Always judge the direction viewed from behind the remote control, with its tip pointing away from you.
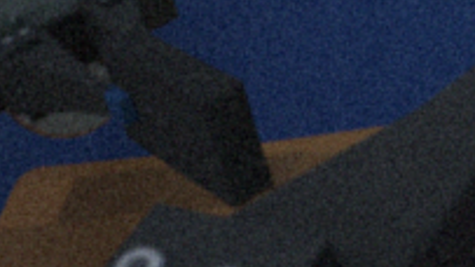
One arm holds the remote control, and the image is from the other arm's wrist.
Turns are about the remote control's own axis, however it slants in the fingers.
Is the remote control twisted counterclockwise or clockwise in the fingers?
counterclockwise
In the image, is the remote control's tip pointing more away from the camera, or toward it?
toward
